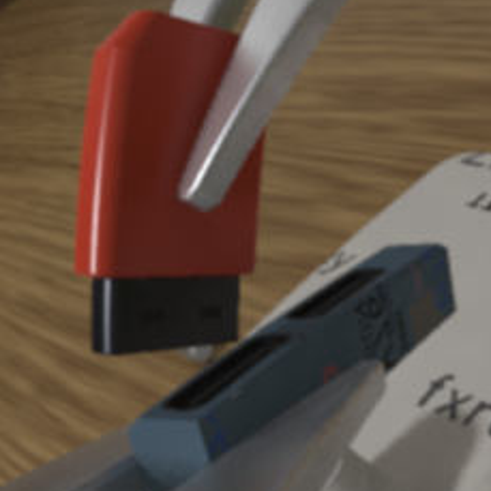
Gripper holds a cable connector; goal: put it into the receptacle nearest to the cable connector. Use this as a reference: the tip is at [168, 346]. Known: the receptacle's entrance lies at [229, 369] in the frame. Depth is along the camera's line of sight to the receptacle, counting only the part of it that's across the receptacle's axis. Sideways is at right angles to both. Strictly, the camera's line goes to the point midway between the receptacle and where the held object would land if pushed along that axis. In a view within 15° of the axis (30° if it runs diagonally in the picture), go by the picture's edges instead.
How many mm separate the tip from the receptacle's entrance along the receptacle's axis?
7 mm

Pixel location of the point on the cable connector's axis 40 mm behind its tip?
[187, 71]

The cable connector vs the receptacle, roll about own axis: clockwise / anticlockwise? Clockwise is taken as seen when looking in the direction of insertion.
Clockwise

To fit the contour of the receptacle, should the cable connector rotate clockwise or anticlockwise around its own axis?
Anticlockwise

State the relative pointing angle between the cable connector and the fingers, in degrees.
21 degrees

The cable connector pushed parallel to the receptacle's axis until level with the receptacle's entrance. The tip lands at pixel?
[179, 389]

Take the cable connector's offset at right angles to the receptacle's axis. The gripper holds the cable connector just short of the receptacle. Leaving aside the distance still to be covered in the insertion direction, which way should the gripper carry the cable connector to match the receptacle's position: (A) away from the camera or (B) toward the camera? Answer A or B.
A

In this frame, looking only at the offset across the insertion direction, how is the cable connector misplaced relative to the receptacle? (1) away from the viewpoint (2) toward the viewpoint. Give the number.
2

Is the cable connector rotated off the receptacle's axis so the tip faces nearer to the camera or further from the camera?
Nearer

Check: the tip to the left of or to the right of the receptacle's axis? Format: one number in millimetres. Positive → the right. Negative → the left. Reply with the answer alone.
-9

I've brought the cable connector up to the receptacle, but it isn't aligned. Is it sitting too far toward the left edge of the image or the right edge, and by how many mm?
The left edge, 9 mm

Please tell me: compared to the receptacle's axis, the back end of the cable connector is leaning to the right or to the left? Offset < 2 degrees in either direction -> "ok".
Right

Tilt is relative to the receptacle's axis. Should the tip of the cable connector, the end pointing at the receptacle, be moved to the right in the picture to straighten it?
Yes

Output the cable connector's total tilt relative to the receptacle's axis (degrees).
18 degrees
